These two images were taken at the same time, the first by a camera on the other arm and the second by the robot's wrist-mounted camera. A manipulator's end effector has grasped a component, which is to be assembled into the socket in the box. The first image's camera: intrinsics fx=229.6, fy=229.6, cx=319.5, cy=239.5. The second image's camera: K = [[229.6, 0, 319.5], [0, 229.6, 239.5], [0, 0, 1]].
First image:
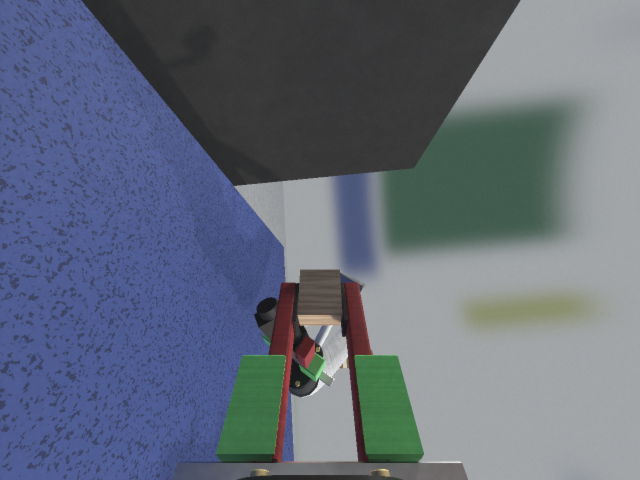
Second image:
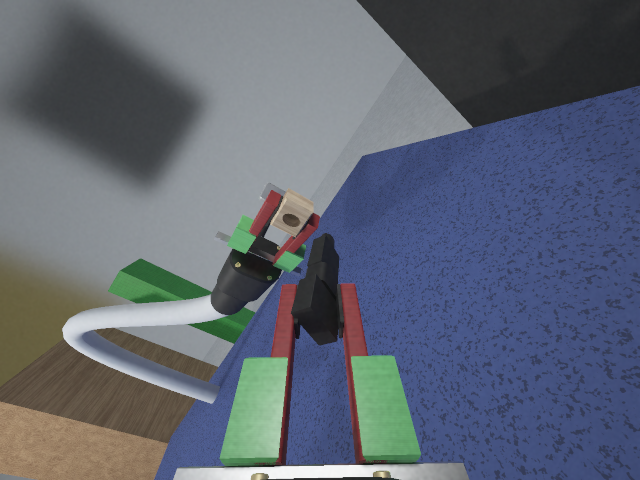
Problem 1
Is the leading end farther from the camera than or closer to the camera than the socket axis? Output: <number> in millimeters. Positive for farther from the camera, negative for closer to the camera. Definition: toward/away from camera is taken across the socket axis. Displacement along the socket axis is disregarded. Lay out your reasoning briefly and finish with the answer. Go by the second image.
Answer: The second image: leading end at x=328, y=239, socket at x=291, y=220
The first image: leading end at x=266, y=305, socket at x=319, y=305
Let g be the gap along the axis, d the offset away from the second image's camera, and s the offset to the right in the second image
s ≈ 30.2 mm
In the second image it looks 10.9 mm out along the axis: 0.5 g + 0.85 d - 0.14 s = 10.9
In the first image it looks -34.4 mm across the axis (right is positive): -0.51 d - 0.86 s = -34.4
Solving: g = 2.2 mm, d = 16.5 mm
=> 16.5
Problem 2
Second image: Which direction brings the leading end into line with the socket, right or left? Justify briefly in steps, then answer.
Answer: Leading end at x=328, y=239, socket at x=291, y=220
Gap along the axis ≈ 2.3 mm
Pushed straight in, it lands at x=327, y=238
Its miss has a component of 36.8 px right
Scale that way ≈ 1.22 px/mm
Offset = 36.8 / 1.22 = 30.2 mm
=> Left
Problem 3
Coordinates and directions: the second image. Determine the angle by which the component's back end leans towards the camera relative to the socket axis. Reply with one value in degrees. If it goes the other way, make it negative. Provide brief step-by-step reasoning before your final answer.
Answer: Leading end at x=328, y=239
50 mm back along its center line: x=321, y=281
If it were straight, that would be at x=331, y=283
The difference has a component of 1.0 px closer to the camera
At about 1.1 px/mm, that's 1.0 / 1.1 = 0.9 mm
Its back end leans asin(0.9 / 50) = 1° that way, so its leading end points farther from the camera
=> 1
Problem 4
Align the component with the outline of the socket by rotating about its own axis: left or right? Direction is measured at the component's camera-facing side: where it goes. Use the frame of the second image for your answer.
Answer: Left
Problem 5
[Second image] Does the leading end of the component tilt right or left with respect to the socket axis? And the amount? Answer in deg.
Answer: 8° right
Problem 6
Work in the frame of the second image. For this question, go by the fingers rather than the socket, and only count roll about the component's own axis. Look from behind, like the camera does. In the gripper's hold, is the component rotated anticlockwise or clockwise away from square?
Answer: It's rotated anticlockwise by 29 degrees.
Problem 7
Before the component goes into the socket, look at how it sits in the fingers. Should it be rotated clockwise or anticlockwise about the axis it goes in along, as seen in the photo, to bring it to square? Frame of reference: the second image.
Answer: It should be rotated clockwise.
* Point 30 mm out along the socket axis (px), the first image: x=319, y=319
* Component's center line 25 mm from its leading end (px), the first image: x=276, y=319
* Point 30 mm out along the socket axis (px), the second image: x=287, y=242
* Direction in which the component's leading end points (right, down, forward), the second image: [0.11, -0.55, 0.83]
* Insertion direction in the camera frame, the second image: [-0.02, -0.57, 0.82]
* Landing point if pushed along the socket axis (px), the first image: x=265, y=303
